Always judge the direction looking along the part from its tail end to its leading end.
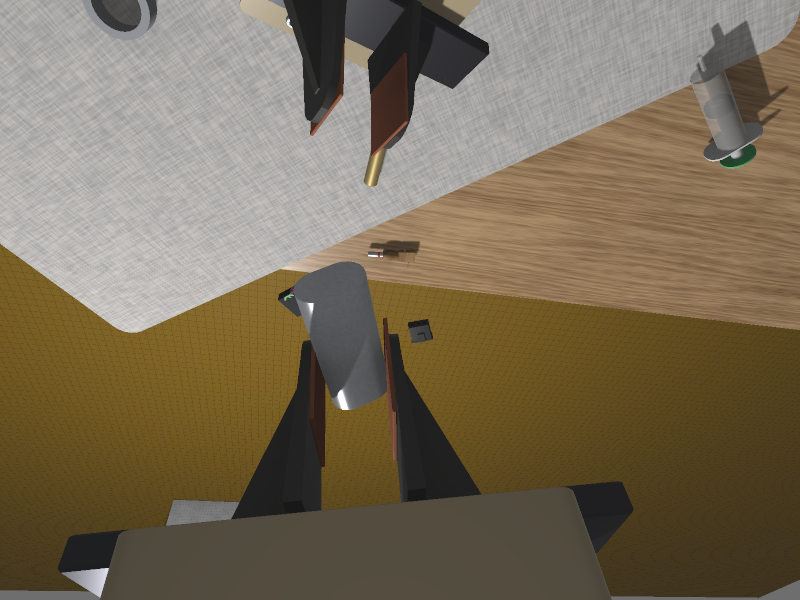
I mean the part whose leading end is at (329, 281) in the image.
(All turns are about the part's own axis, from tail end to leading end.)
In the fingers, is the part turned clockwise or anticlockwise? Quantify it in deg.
Clockwise, 19.9°
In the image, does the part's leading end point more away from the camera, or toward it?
Toward
